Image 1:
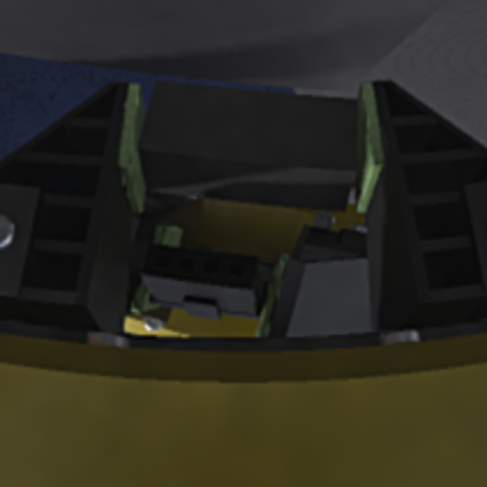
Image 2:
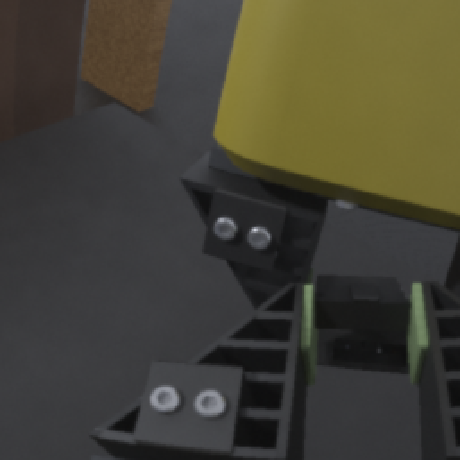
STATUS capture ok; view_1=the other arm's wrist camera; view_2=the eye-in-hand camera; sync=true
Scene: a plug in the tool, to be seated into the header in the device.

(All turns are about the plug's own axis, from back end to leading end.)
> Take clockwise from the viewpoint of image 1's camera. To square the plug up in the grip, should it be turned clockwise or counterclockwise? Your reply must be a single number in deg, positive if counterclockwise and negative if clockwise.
-6
